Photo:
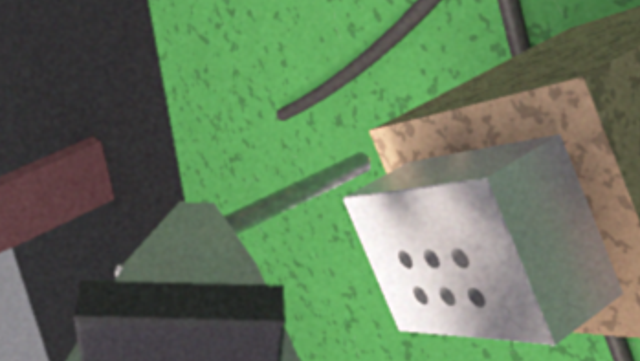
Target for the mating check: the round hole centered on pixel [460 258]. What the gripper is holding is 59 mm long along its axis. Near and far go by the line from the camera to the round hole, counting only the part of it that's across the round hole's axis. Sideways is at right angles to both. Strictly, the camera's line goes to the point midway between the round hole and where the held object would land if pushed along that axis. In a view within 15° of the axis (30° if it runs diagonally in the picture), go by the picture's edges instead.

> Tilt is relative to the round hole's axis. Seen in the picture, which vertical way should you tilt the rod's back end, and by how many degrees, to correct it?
Down, 2°

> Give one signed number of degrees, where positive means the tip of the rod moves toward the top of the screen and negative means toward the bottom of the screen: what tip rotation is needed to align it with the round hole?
2

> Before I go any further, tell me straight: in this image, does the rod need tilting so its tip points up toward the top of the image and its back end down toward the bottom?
Yes

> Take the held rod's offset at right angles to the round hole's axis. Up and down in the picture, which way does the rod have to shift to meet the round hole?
Down

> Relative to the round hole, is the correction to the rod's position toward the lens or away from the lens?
Toward the lens
